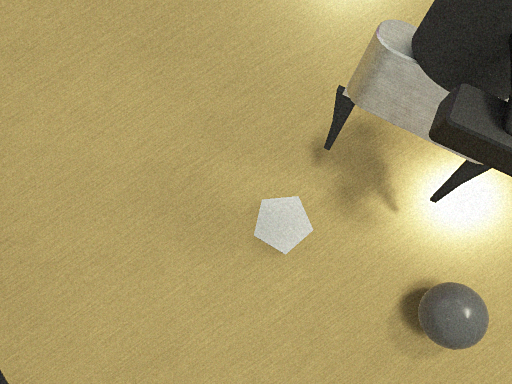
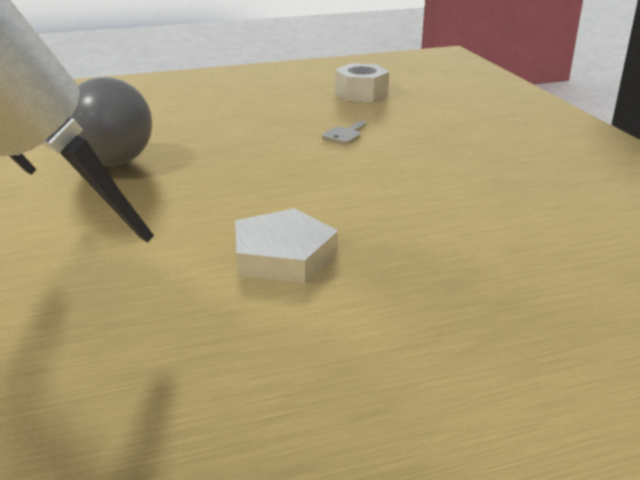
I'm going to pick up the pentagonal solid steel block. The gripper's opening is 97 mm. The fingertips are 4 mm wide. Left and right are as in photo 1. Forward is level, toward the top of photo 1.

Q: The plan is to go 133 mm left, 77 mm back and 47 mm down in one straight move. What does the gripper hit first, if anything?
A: The table
